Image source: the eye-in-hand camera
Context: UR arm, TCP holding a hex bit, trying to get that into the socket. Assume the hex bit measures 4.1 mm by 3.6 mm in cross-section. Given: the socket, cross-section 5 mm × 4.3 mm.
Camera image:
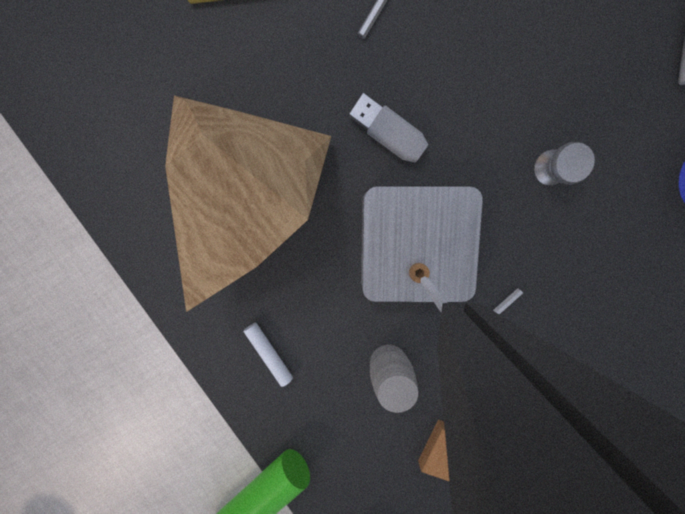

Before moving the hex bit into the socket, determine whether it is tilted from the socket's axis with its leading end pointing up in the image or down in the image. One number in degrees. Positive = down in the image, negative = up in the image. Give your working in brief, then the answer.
Leading end at (424, 280)
20 mm back along its center line: (437, 298)
If it were straight, that would be at (437, 291)
The difference has a component of 6.8 px down in the image
At about 2.38 px/mm, that's 6.8 / 2.38 = 2.9 mm
Its back end leans asin(2.9 / 20) = 8° that way, so its leading end points up in the image
=> -8
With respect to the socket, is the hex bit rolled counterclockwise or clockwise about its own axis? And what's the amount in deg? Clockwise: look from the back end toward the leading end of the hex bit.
Hard to tell from this view: probably between 22° clockwise and 7° counterclockwise. A closer look or another angle would help.
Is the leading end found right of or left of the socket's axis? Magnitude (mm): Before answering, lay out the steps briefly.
Leading end at (424, 280), socket at (419, 273)
Gap along the axis ≈ 9.8 mm
Pushed straight in, it lands at (419, 275)
Its miss has a component of 0.4 px left
Scale that way ≈ 1.99 px/mm
Offset = 0.4 / 1.99 = 0.2 mm
=> Left, 0.2 mm
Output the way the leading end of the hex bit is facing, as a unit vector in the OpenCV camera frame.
[-0.01, -0.30, 0.95]
